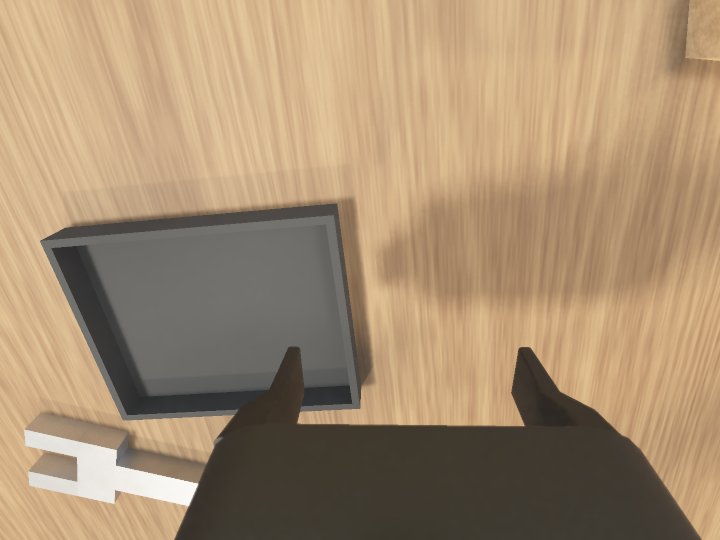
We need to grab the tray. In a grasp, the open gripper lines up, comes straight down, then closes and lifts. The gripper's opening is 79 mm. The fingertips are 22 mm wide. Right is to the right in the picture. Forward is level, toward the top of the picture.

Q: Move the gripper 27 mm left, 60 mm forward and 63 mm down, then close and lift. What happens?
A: The fingers miss it, and close on air.
